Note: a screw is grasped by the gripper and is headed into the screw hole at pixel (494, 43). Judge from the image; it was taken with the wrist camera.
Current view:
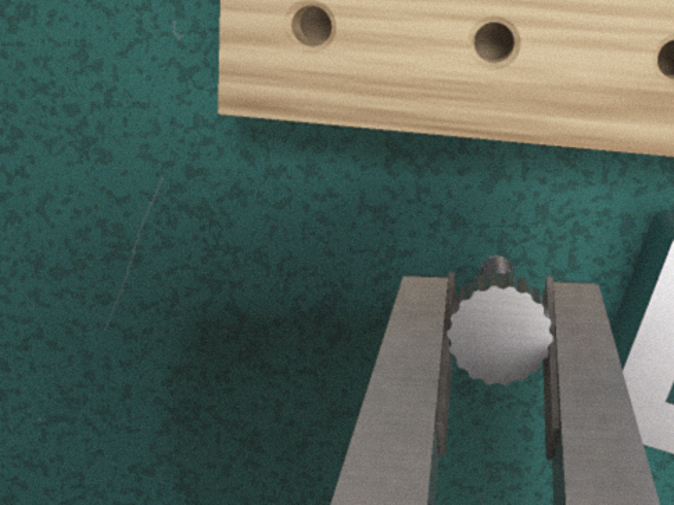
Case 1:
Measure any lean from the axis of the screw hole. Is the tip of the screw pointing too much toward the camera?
No
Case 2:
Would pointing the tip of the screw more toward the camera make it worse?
No
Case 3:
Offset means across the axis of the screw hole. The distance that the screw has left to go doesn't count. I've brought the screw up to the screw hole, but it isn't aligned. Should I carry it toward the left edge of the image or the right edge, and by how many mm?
The left edge, 1 mm
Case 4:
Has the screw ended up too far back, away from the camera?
Yes
